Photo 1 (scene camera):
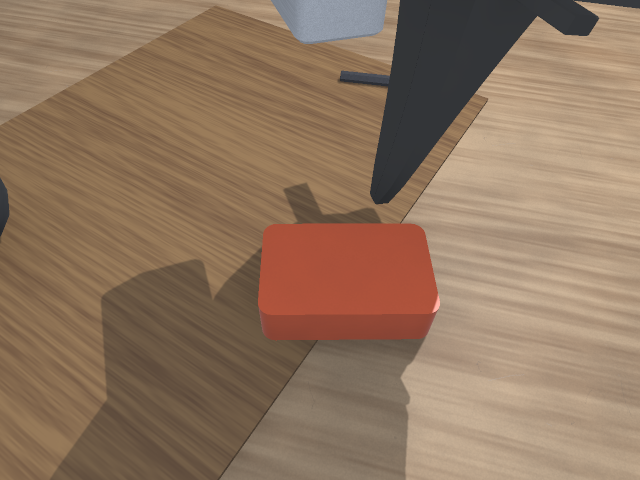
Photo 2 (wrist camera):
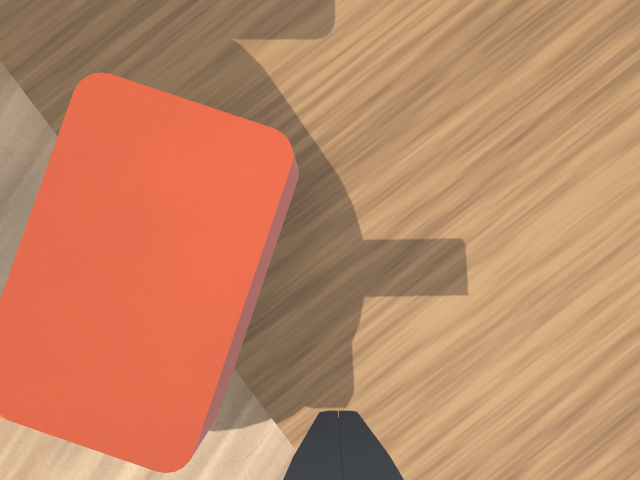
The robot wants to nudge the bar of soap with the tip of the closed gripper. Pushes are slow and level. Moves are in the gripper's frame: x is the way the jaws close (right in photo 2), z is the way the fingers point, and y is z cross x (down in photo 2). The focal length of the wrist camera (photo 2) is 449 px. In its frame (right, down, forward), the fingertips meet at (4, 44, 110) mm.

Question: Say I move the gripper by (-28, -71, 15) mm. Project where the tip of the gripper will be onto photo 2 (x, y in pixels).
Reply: (219, 130)

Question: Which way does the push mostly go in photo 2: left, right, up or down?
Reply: up

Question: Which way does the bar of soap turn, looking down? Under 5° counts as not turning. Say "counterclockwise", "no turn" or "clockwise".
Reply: counterclockwise

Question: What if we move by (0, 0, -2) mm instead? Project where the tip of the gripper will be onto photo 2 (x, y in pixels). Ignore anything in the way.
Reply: (338, 426)
